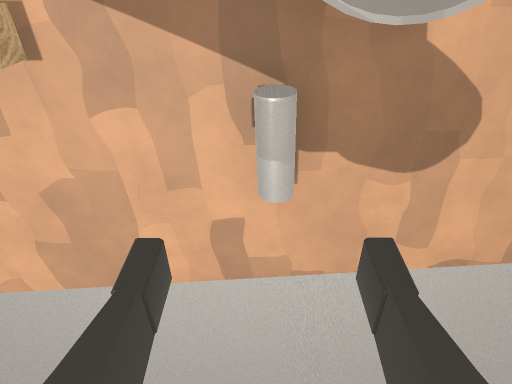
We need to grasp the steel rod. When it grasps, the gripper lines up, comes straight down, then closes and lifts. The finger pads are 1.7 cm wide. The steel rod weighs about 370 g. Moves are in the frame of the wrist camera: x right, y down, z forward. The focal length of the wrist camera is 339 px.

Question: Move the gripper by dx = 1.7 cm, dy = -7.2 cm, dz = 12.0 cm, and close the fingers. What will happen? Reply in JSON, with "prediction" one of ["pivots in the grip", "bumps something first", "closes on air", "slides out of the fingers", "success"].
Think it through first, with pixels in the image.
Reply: Open fingertips: (238, 120) and (331, 120)
Their height above the table: 0.9 cm
Way in: clear.
The fingers overlap it by 1.9 cm from their tips.
Width at the pads: 2.8 cm
Once gripped, the pads press on it head-on.
Weight: about 370 g
Center of mass: (275, 146), 1.7 cm horizontally from the middle of where it's gripped
The pads can hold that.
Answer: {"prediction": "success"}
